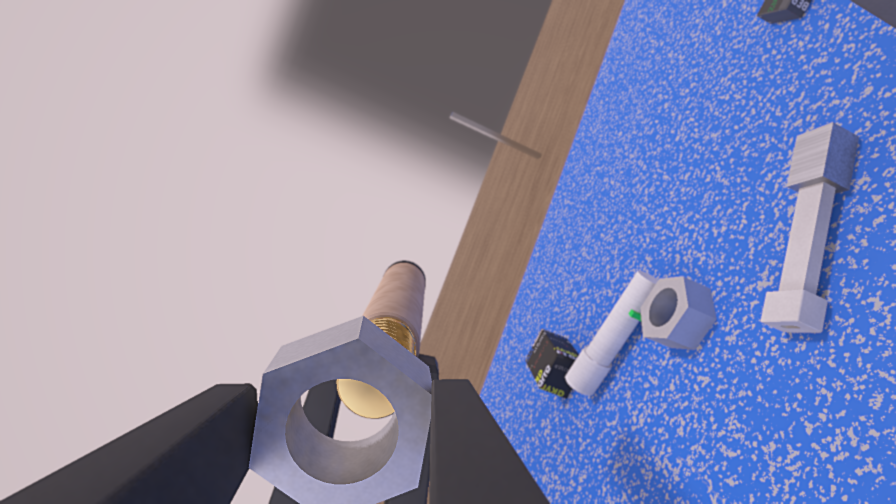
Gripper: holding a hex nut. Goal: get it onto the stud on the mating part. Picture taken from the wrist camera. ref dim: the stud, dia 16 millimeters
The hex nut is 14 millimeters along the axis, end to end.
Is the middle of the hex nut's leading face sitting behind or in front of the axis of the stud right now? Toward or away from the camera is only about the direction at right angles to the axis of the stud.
in front
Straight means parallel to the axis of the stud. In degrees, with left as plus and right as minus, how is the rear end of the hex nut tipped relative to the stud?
-4°
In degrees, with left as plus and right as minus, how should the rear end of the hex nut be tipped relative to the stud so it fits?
+4°
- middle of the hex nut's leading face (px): (349,396)
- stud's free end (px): (373,384)
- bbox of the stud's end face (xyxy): [338, 350, 409, 417]
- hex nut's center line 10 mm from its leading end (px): (344,421)
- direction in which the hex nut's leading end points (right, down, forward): [-0.10, -0.13, 0.99]
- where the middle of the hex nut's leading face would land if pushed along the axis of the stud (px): (361,365)
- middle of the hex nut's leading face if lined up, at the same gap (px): (364,417)
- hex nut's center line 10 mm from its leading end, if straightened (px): (339,421)
